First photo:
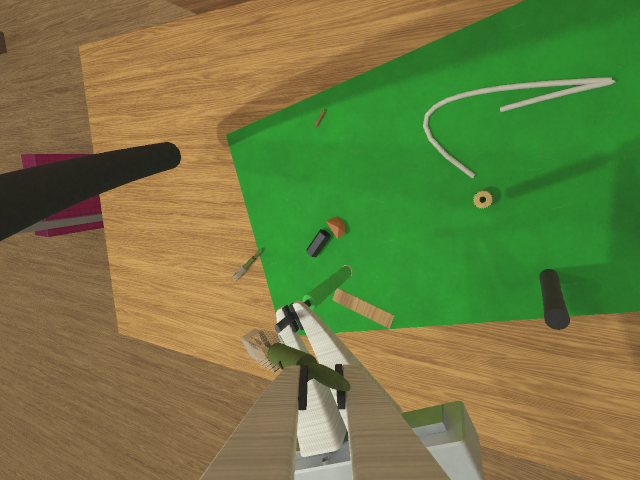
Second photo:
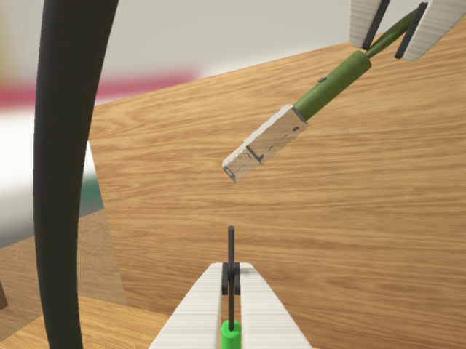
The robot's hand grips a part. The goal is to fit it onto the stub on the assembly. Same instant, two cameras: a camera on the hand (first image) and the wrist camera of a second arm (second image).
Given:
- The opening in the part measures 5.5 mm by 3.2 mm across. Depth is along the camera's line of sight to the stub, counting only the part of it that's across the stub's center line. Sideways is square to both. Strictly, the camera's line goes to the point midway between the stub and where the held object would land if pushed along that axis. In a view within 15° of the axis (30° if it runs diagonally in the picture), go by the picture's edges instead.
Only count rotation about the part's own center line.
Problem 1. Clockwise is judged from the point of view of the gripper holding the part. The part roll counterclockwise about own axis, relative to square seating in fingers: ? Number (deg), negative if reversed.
28.9
